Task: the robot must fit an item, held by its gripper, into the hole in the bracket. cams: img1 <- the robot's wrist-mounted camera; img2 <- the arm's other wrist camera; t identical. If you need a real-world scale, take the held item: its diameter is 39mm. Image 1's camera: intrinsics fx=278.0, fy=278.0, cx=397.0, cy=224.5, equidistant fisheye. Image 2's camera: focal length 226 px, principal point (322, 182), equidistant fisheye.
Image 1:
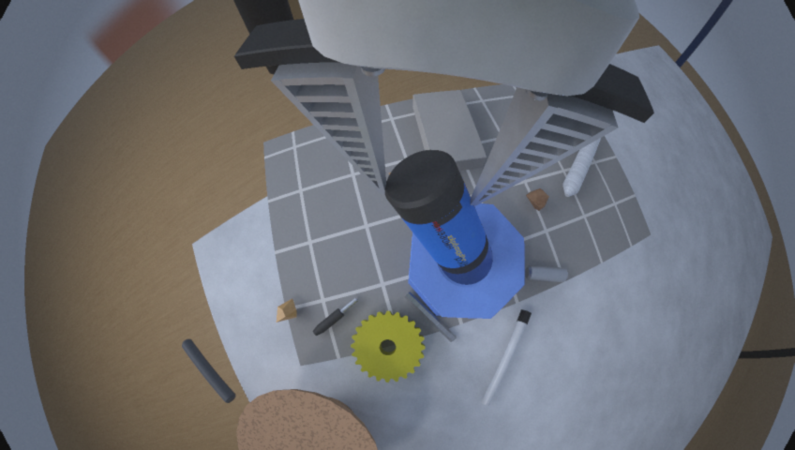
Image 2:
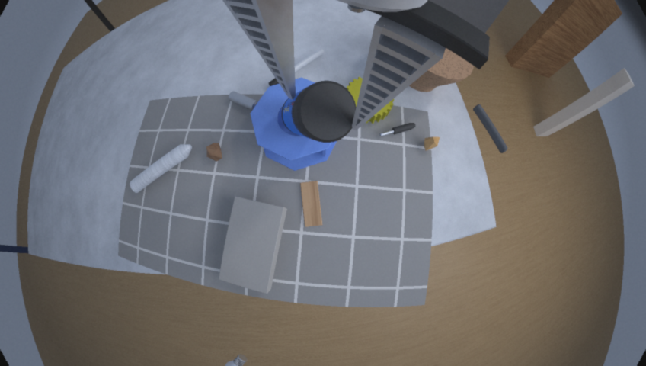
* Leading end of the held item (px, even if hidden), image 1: (461, 249)
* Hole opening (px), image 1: (466, 256)
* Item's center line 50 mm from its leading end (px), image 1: (436, 206)
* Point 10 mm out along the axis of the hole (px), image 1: (469, 253)
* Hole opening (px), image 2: (298, 116)
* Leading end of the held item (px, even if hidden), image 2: (301, 113)
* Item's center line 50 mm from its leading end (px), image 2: (316, 112)
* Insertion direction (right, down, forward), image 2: [-0.02, 0.21, 0.98]
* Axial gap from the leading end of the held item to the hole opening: 13.0 mm
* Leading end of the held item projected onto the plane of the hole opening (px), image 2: (302, 120)
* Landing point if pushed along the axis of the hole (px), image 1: (458, 253)
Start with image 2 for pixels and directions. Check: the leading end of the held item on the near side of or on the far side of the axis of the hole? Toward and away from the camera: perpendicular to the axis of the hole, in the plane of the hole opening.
Near side
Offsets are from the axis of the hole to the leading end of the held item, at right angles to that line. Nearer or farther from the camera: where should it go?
farther
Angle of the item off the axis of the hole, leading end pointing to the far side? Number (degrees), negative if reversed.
+30.5
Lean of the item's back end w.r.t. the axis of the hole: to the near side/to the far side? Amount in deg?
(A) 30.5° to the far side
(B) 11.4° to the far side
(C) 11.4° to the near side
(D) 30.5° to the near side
D
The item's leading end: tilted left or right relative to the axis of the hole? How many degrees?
Left, 11.8°
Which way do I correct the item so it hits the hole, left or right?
left
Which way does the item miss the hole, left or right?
right
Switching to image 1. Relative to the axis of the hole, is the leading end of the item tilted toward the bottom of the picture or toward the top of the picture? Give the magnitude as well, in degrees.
Down, 18.5°
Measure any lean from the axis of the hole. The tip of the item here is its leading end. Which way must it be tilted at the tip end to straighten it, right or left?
left
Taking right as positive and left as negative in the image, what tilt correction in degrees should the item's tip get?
-25.7°
